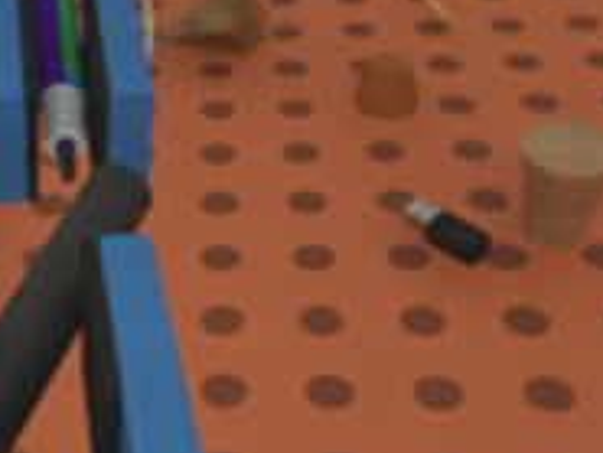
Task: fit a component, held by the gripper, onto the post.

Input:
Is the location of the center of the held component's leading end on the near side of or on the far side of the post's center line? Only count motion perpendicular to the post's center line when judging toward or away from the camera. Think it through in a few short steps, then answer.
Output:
Leading end at (120, 189), post at (69, 178)
Gap along the axis ≈ 12.9 mm
Pushed straight on, it lands at (113, 137)
Its miss has a component of 34.6 px to the near side
Scale that way ≈ 4.75 px/mm
Offset = 34.6 / 4.75 = 7.3 mm
So: near side

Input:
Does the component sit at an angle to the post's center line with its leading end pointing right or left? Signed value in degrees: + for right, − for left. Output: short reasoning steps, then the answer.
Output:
Leading end at (120, 189)
30 mm back along its center line: (39, 323)
If it were straight, that would be at (142, 333)
The difference has a component of 100.6 px left
At about 7.38 px/mm, that's 100.6 / 7.38 = 13.6 mm
Its tail end leans asin(13.6 / 30) = 27° that way, so its leading end points right
So: +27

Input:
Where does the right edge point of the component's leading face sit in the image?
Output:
(153, 195)

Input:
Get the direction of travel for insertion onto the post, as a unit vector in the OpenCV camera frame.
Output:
[-0.05, -0.69, 0.72]
